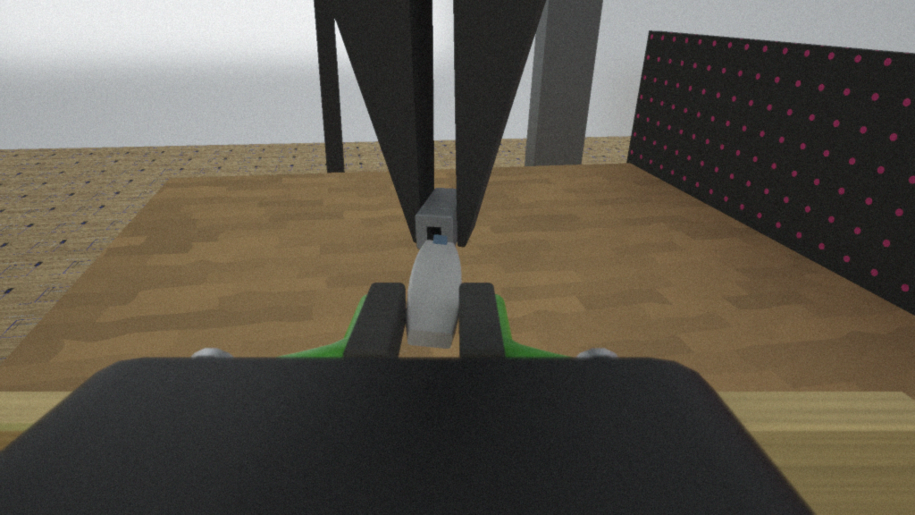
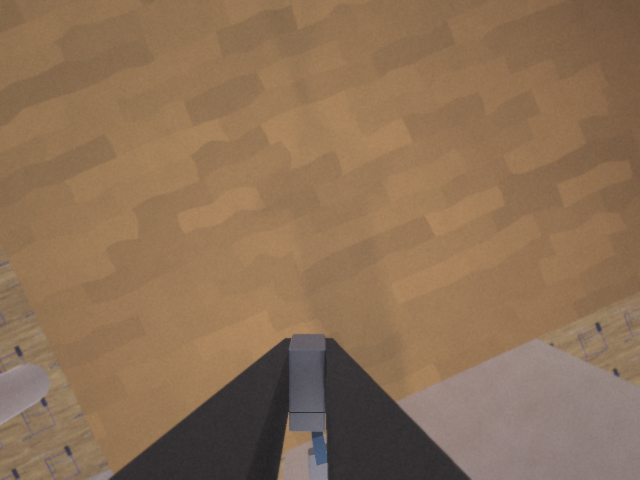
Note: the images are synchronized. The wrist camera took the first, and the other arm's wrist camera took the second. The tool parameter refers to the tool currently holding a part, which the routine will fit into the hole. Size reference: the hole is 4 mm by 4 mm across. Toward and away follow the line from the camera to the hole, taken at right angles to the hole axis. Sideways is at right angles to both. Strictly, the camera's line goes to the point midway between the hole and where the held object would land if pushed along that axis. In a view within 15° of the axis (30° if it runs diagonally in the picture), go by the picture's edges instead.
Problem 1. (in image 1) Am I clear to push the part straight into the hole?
No. Tilt the part's tail end 6 deg left and 11 deg to the far side, pivoting on its tip. Roll it 7 deg counterclockwise, as seen from its tail end. Shift the part 2.4 mm left and 1.3 mm to the far side. Then guide it straight in.
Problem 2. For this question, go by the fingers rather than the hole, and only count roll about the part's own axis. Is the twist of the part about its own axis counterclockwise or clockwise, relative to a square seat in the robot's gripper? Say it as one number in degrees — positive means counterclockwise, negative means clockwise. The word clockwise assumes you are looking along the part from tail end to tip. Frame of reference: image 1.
-7
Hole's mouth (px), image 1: [434, 233]
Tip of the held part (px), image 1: [440, 241]
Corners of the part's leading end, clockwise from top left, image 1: [434, 234], [447, 235], [446, 248], [432, 246]
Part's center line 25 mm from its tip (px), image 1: [436, 275]
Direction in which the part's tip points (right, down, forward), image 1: [0.00, -0.33, 0.95]
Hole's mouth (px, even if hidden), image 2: [308, 418]
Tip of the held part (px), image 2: [317, 433]
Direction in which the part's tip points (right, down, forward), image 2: [-0.19, -0.98, 0.08]
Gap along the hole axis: 4.7 mm
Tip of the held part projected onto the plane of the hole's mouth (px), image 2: [317, 418]
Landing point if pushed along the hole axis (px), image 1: [443, 234]
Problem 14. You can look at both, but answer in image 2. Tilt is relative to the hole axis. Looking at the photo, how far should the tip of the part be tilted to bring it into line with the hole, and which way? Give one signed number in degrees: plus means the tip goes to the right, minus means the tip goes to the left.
11°
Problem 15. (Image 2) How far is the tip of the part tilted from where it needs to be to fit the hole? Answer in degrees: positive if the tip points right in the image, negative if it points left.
-11°
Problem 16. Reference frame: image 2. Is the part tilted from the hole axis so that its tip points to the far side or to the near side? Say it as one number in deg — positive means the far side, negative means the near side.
7
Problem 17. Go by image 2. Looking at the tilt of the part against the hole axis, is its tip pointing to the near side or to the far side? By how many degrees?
7 deg to the far side
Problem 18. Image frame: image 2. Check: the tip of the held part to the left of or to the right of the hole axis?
Right
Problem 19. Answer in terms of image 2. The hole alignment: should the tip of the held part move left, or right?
Left
